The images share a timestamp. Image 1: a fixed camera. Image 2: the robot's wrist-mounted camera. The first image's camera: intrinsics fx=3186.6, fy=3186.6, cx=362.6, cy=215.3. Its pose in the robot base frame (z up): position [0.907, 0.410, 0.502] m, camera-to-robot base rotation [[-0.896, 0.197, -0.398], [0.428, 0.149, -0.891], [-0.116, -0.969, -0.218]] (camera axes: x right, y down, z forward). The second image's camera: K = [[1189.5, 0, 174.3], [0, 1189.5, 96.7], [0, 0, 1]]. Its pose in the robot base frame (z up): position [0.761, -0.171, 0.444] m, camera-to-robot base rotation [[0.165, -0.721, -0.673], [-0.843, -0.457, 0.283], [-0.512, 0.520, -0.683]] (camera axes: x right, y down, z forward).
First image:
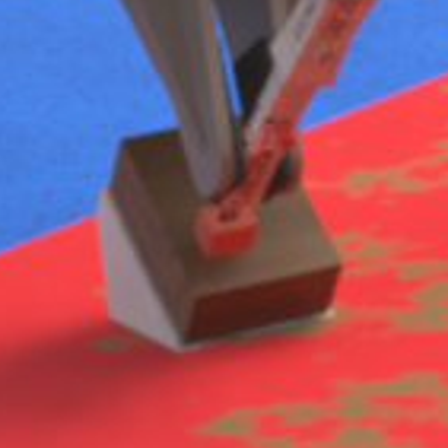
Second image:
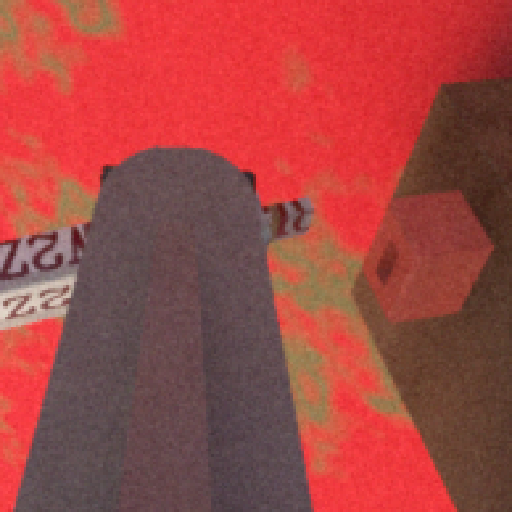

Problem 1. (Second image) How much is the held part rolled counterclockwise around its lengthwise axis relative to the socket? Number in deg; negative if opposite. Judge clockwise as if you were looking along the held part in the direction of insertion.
-8
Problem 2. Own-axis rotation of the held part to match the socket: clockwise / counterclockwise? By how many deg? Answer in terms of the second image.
Counterclockwise, 8°
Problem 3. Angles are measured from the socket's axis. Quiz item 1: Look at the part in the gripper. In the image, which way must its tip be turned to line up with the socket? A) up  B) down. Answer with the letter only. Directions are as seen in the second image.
B
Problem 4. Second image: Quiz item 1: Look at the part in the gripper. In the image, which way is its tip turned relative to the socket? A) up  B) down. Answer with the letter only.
A
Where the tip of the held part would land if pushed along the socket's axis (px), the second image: (379, 205)
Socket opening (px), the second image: (387, 262)
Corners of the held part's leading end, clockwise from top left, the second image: (309, 196), (314, 209), (308, 233), (303, 220)
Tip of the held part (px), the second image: (308, 215)
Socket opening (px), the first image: (229, 216)
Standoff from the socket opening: 7.2 mm
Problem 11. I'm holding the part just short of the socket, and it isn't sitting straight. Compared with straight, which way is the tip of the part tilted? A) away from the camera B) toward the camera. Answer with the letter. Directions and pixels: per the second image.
B
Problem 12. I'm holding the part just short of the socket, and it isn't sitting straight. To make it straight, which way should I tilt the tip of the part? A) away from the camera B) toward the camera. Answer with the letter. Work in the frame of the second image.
A
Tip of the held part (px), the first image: (227, 212)
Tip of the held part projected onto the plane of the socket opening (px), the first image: (221, 235)
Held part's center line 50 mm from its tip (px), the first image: (316, 39)
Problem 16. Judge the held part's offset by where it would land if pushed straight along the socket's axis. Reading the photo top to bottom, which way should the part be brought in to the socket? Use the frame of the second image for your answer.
Toward the bottom
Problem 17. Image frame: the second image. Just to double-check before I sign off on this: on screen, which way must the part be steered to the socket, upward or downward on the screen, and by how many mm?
Downward, 5.2 mm
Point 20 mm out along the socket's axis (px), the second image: (181, 292)
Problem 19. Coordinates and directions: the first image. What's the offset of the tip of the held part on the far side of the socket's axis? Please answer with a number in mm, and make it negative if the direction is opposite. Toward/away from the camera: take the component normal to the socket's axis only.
-5.2
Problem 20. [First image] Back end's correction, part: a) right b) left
b
